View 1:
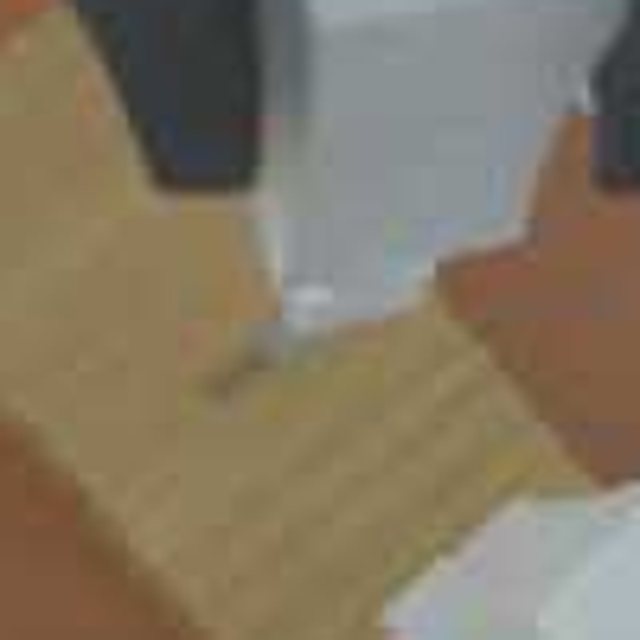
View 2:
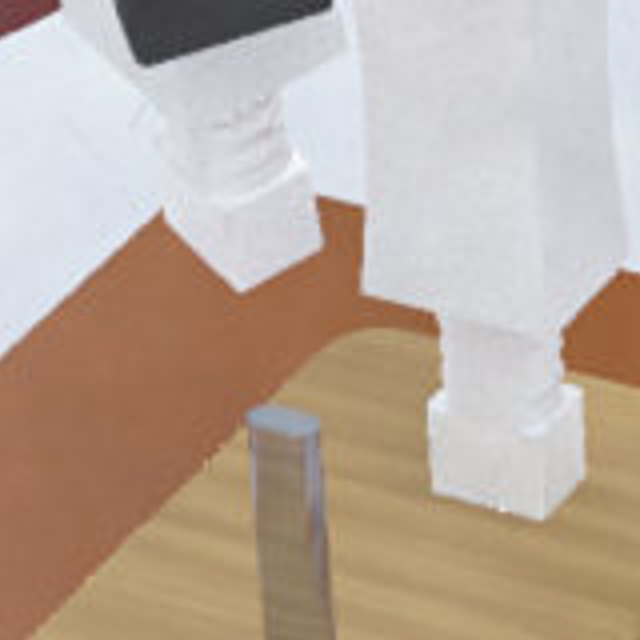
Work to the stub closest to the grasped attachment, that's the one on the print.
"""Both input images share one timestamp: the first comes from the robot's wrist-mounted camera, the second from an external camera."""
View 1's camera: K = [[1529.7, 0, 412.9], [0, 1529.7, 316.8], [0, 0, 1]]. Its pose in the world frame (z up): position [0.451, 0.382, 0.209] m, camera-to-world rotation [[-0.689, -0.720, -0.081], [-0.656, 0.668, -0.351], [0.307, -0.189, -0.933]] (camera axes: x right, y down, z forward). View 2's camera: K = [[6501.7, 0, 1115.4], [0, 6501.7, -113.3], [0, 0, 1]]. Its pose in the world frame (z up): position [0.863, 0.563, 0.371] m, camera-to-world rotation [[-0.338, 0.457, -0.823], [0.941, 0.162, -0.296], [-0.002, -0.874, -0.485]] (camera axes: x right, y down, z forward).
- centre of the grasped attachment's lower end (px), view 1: (345, 279)
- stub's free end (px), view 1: (288, 336)
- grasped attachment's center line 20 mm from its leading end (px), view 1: (368, 192)
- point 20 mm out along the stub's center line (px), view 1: (339, 297)
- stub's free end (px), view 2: (283, 420)
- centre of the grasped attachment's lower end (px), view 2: (244, 234)
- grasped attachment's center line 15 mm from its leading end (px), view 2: (219, 106)
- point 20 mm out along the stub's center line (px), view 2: (268, 224)
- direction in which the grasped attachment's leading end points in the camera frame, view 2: [0.05, 0.75, 0.66]
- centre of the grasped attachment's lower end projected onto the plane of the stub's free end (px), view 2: (259, 420)
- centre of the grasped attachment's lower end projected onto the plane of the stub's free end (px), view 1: (296, 318)

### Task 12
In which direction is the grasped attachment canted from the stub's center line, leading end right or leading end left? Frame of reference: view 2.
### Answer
right

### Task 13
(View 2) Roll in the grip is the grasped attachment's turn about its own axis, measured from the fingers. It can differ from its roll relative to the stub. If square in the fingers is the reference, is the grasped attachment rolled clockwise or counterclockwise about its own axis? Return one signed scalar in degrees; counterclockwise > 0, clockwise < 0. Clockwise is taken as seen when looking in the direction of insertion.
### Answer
17

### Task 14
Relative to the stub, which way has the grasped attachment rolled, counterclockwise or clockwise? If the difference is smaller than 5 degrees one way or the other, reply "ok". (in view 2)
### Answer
clockwise

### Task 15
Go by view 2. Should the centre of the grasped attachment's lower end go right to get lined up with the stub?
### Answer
yes

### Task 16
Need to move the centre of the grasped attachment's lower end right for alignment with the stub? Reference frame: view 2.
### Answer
yes

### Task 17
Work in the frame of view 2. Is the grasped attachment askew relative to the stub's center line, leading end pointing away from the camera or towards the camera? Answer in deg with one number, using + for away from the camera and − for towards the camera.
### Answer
12

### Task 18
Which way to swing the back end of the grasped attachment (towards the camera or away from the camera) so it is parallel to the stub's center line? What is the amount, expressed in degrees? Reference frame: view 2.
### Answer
12 degrees away

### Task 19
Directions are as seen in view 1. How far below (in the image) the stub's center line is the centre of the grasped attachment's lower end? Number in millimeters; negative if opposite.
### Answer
-1.9
